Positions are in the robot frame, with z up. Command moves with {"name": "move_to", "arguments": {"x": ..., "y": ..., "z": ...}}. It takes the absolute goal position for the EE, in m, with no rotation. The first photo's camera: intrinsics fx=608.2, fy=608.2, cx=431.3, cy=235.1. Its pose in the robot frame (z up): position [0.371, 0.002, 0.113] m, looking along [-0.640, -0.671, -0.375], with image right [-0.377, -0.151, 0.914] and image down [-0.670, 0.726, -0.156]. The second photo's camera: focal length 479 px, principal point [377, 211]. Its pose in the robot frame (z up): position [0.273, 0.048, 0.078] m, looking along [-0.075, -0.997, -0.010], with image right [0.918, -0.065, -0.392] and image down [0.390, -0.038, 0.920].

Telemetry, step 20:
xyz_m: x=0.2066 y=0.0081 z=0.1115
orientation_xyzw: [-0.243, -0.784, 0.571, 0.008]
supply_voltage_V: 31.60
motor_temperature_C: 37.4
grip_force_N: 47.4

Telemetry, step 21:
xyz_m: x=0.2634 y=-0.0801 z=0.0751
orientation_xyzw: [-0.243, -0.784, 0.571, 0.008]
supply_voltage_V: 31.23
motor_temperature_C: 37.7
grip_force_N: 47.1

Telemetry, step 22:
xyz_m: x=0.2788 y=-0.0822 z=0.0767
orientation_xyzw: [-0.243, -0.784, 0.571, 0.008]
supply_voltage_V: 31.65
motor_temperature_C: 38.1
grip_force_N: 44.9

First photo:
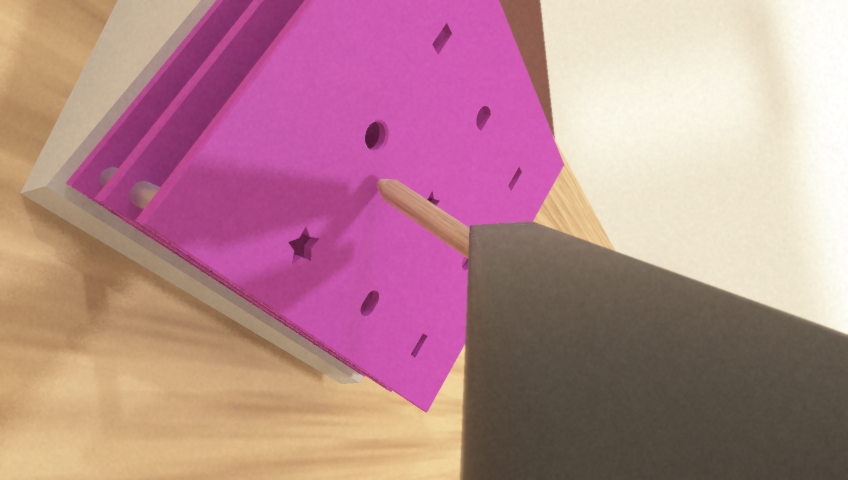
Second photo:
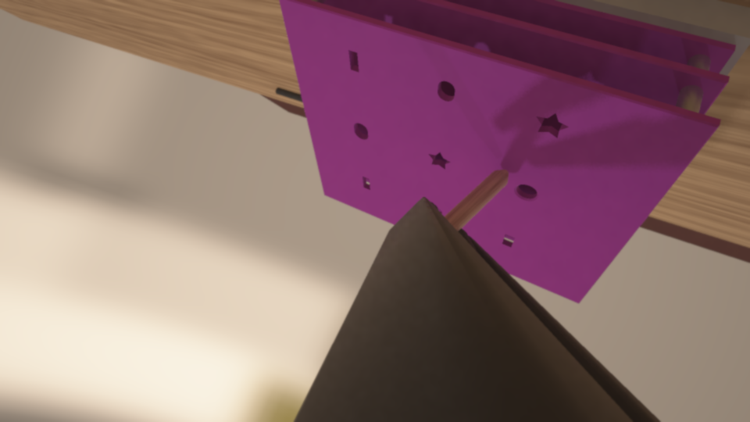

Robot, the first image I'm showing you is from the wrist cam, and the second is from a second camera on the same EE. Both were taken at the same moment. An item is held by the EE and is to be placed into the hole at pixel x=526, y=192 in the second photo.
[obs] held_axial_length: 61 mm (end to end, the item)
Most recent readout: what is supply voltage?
31.65 V
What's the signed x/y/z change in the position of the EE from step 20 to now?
x=0.0722 y=-0.0903 z=-0.0348
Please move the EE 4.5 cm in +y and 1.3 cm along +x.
{"name": "move_to", "arguments": {"x": 0.2918, "y": -0.0372, "z": 0.0767}}
